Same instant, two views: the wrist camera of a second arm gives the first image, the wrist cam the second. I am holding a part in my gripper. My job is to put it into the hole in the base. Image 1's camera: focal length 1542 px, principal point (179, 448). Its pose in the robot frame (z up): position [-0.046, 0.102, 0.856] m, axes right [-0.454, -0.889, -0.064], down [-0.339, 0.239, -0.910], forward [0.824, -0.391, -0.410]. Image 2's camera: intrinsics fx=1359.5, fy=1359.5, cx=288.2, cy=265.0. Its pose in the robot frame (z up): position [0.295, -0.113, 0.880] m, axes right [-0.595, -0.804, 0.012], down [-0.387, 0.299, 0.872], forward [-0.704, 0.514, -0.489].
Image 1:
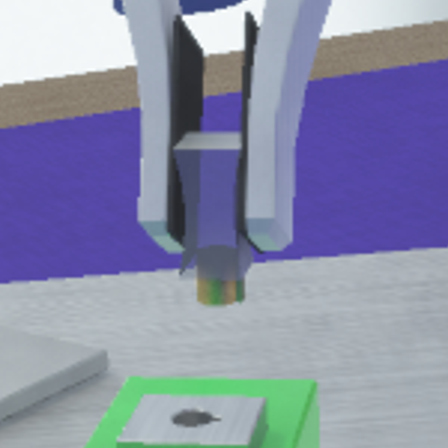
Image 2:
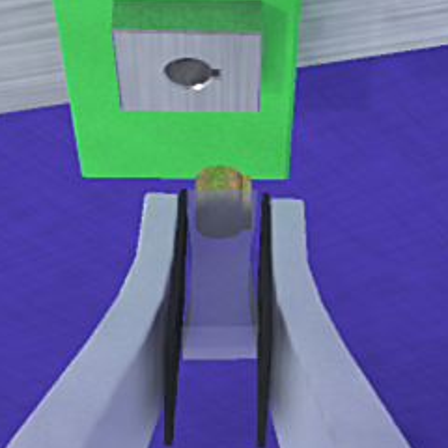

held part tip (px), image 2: (219, 177)

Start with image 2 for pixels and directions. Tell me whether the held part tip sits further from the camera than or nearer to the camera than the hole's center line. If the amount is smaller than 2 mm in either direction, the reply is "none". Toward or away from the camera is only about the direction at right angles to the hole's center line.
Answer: nearer

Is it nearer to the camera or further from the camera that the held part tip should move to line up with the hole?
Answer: further
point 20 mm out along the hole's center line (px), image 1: (185, 304)

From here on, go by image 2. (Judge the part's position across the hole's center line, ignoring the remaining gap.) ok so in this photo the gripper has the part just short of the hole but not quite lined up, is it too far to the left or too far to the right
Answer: too far to the right
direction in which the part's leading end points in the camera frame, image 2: [-0.04, -0.88, 0.48]
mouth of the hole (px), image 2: (188, 74)
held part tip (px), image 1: (217, 299)
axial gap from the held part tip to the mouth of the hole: 20.1 mm

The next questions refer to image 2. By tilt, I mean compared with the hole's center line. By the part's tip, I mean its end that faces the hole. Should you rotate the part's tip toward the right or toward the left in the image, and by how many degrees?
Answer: Toward the right, 1.5°

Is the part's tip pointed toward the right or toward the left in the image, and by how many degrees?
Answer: Toward the left, 1.5°
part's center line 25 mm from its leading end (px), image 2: (221, 334)
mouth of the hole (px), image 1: (193, 417)

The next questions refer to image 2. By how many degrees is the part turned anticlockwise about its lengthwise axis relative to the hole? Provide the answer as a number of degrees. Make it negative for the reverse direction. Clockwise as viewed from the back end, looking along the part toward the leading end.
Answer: -1.3
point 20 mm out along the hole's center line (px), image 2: (185, 184)
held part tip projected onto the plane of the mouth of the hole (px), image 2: (220, 65)
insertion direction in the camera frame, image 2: [-0.01, -0.87, 0.49]
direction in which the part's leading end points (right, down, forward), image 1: [0.04, 0.91, 0.42]
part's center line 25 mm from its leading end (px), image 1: (212, 149)
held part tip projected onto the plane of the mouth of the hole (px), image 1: (224, 412)
